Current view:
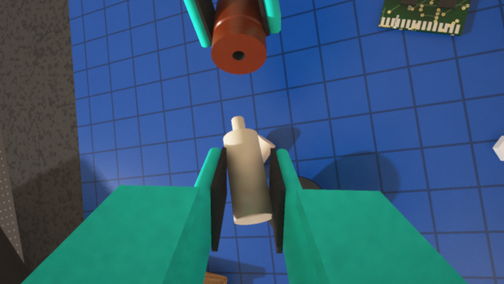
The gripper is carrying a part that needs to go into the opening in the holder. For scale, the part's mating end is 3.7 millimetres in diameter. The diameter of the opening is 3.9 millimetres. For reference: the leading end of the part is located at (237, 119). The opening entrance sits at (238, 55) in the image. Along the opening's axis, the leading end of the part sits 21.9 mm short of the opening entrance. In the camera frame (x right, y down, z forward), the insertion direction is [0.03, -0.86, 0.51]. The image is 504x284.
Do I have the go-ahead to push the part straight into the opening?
No. Tilt the part's rear end 10 deg to the left, pivoting on its tip. Shift the part 4 mm toward the viewer. Then guide it straight in.
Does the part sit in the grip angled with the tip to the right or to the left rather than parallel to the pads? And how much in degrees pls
Left, 10 deg
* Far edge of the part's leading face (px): (237, 122)
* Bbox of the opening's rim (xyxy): [232, 51, 244, 60]
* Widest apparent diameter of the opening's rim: 12 px
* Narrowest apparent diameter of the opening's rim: 9 px
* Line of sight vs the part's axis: 58 deg
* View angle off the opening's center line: 45 deg
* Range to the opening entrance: 9.9 cm
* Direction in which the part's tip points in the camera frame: [-0.14, -0.86, 0.49]
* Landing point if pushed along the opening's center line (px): (239, 64)
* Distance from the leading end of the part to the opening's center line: 4 mm
